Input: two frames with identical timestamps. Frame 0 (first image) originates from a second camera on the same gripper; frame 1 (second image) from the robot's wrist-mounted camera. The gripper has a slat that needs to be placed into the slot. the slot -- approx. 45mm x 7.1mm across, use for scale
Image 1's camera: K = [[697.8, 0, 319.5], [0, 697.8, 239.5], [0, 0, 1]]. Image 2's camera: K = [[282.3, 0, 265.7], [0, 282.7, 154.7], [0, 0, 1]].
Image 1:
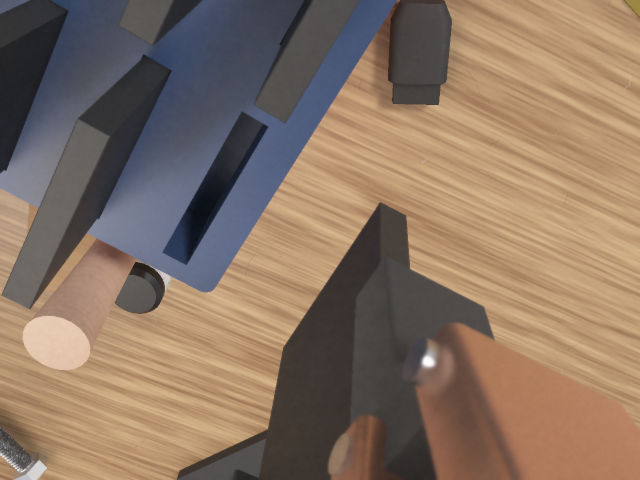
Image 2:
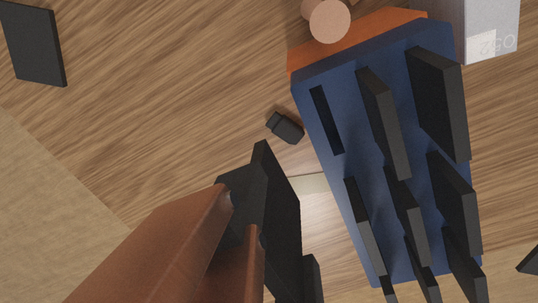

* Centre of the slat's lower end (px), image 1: (340, 285)
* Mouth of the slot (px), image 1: (212, 193)
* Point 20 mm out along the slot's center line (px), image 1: (193, 233)
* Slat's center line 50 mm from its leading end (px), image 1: (326, 459)
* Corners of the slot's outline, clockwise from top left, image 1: (241, 111), (268, 126), (186, 265), (162, 252)
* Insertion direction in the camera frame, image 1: [0.07, -0.50, 0.86]
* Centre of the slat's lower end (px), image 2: (278, 173)
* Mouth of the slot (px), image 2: (328, 122)
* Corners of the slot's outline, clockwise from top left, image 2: (308, 89), (321, 84), (345, 152), (334, 156)
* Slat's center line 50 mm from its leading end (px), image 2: (274, 244)
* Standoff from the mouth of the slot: 23.0 mm
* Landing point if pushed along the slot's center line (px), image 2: (279, 152)
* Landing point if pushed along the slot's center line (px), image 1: (345, 234)
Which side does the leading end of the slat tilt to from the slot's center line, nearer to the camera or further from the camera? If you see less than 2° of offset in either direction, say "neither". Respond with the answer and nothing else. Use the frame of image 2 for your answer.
neither
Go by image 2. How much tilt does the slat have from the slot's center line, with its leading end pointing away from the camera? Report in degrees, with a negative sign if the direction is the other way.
0
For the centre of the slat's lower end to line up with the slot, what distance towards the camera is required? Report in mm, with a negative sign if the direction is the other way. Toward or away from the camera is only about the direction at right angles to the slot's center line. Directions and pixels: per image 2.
16.8
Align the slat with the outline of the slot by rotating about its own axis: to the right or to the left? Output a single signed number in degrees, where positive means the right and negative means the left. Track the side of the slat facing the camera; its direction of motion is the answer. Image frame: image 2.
2
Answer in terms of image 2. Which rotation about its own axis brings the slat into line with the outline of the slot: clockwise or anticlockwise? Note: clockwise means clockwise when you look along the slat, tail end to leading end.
Clockwise
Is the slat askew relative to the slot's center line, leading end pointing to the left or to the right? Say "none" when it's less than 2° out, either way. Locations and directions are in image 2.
none
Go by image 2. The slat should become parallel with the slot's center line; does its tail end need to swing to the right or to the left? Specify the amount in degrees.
0°
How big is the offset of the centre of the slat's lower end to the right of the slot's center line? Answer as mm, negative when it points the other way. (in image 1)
34.2
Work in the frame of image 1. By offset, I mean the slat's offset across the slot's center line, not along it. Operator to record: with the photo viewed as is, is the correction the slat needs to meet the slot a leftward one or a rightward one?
Leftward
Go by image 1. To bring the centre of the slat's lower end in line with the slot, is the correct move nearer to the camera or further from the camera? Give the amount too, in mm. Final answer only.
Nearer, 1.5 mm
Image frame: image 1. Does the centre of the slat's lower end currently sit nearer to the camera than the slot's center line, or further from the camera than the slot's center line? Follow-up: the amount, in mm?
Further, 1.5 mm
